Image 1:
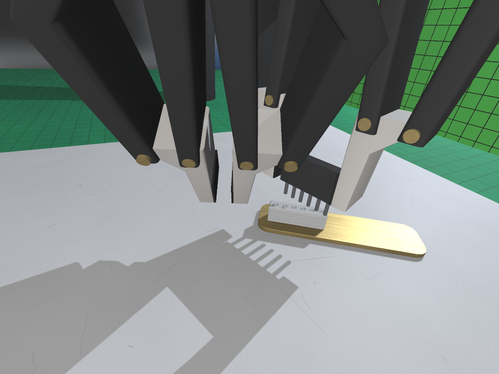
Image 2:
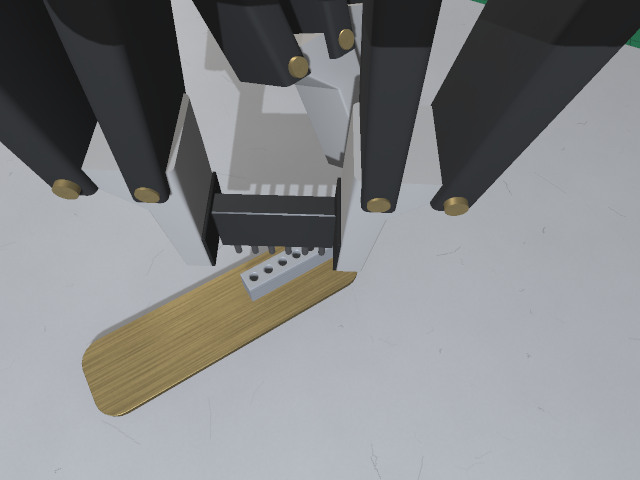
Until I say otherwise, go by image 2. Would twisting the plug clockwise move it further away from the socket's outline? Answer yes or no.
Yes
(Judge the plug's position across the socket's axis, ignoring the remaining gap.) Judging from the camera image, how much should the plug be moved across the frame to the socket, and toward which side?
3 mm toward the right
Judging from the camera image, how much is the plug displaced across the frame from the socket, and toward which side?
3 mm toward the left
